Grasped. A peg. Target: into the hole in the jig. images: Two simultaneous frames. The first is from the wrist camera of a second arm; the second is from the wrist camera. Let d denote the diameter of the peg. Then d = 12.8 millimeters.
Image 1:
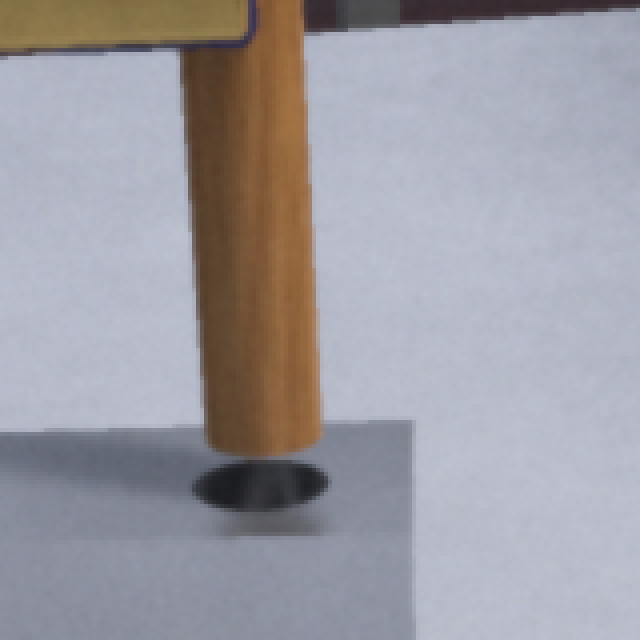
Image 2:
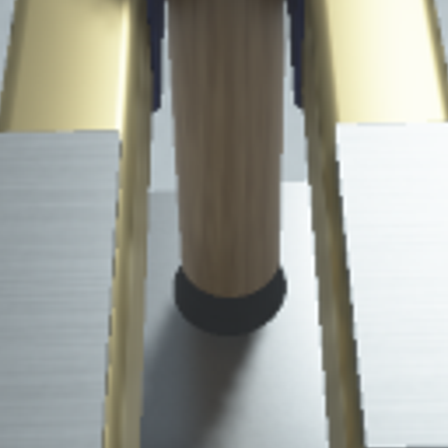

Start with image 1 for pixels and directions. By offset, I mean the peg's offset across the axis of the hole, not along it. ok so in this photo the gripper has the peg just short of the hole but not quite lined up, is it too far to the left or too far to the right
too far to the right
